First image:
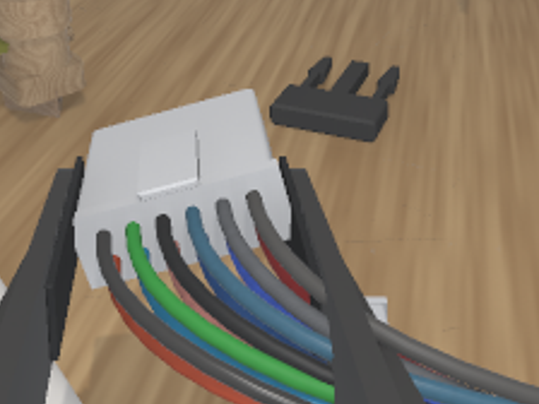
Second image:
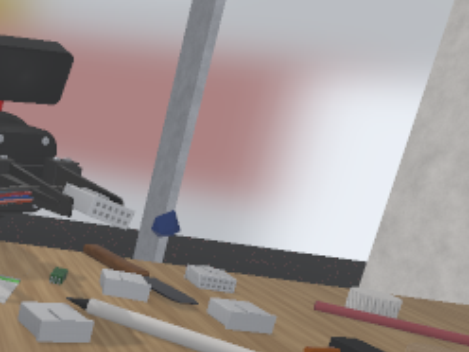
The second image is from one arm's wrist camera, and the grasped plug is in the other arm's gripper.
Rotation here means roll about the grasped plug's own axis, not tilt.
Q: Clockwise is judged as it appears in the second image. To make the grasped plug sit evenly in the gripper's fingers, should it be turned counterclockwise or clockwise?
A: Counterclockwise

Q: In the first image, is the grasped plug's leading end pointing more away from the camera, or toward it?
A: Away

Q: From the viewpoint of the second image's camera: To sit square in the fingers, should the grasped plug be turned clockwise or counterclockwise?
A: Counterclockwise
